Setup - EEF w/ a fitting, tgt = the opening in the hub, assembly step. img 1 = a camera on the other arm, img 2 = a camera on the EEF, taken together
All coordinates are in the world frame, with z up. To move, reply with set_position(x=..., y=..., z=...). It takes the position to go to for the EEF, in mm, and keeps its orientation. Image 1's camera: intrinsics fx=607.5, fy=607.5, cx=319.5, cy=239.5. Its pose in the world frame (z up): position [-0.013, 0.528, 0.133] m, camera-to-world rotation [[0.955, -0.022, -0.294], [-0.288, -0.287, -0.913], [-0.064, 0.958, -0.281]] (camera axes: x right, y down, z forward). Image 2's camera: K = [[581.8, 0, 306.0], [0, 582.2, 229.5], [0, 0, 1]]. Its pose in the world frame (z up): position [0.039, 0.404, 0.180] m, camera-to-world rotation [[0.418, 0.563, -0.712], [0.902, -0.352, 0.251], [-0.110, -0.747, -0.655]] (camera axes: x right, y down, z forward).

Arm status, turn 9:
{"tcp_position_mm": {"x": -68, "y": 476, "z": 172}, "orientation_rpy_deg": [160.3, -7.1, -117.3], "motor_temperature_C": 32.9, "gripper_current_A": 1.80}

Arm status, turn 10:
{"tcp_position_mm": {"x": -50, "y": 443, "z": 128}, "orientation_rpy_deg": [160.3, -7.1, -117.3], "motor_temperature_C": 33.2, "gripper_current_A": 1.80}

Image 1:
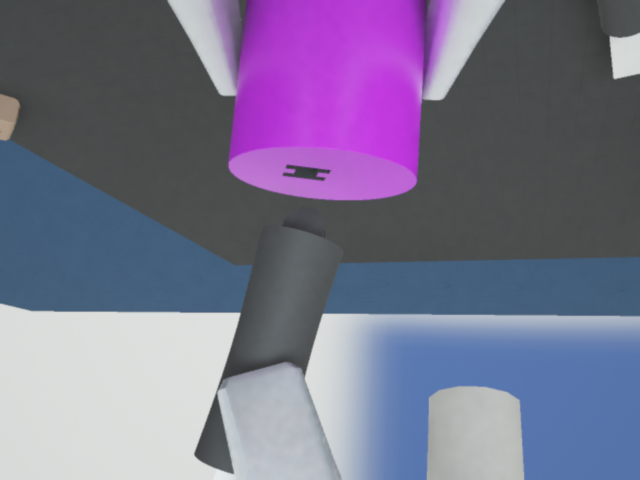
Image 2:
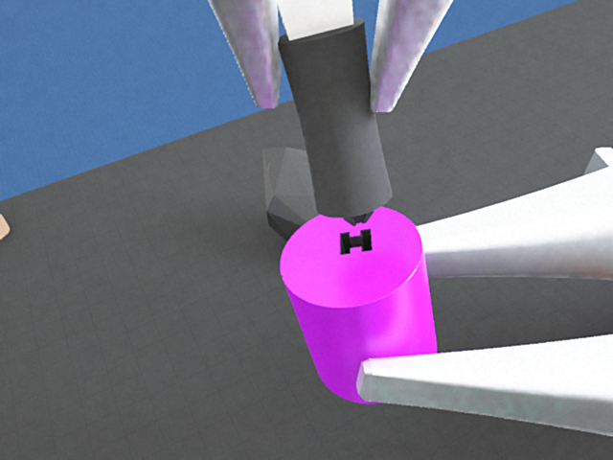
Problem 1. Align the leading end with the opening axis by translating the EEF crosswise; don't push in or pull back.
set_position(x=-52, y=442, z=128)

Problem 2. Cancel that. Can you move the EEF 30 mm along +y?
set_position(x=-50, y=473, z=128)

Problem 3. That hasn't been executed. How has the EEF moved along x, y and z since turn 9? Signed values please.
{"x": 18, "y": -33, "z": -44}
